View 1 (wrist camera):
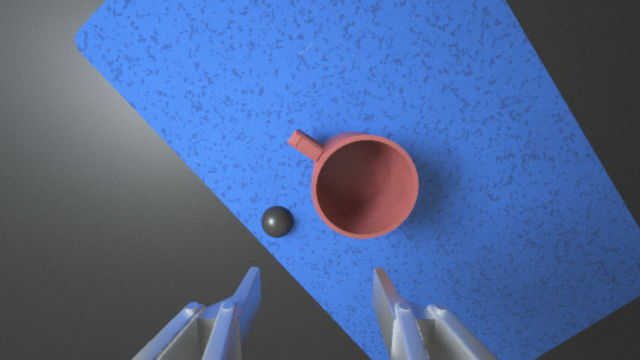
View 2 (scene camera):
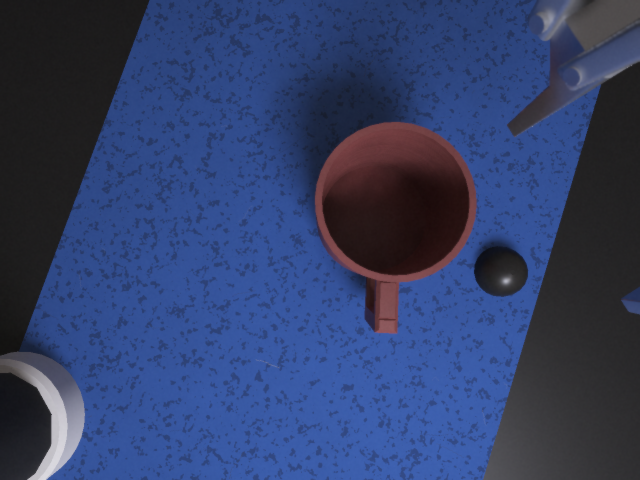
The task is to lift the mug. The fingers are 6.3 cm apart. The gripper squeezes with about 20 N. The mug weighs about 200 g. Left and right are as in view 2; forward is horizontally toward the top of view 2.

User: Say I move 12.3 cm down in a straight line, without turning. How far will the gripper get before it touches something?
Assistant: About 5.9 cm
